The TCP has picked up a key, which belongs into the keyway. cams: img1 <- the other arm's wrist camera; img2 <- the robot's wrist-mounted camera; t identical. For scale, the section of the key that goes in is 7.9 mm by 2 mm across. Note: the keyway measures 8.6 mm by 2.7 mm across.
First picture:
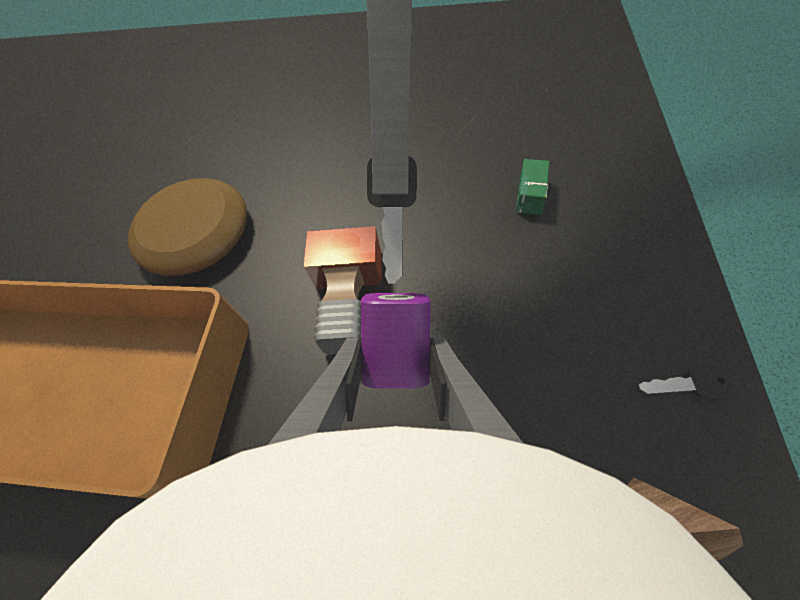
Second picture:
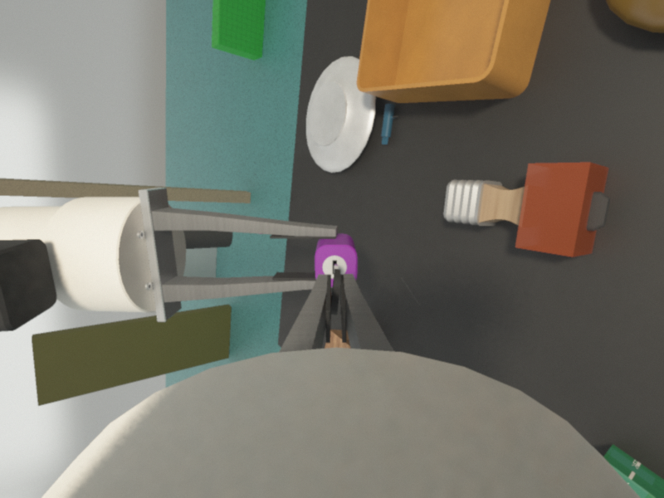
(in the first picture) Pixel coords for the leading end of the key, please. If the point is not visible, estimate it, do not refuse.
(391, 283)
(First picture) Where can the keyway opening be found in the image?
(396, 297)
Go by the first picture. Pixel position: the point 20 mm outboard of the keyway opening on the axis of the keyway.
(396, 244)
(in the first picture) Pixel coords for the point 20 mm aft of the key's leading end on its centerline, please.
(391, 229)
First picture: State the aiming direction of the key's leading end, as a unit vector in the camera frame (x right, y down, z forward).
[0.00, 0.99, 0.15]
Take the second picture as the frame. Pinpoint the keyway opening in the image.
(334, 267)
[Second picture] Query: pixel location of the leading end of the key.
(335, 267)
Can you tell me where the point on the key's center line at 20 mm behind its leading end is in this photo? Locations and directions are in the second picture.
(335, 278)
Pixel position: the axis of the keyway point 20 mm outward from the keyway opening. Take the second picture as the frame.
(334, 278)
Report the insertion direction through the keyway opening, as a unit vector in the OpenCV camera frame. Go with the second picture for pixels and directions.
[0.01, -0.24, 0.97]
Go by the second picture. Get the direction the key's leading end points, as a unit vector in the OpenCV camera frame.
[0.01, -0.25, 0.97]
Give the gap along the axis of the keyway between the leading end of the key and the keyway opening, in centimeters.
0.5
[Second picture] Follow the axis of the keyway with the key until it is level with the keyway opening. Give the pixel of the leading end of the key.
(335, 264)
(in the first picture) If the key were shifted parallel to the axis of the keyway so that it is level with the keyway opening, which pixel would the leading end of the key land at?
(391, 296)
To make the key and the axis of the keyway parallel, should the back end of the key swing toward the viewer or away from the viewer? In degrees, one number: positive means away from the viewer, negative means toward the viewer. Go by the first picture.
0
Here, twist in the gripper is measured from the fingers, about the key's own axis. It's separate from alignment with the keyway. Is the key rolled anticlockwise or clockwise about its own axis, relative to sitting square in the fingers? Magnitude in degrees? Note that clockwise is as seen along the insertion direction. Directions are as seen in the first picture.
6 degrees clockwise
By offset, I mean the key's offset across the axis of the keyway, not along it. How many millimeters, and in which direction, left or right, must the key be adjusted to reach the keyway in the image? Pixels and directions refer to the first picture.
2 mm, right
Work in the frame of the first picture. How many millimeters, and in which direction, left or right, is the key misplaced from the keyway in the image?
2 mm, left
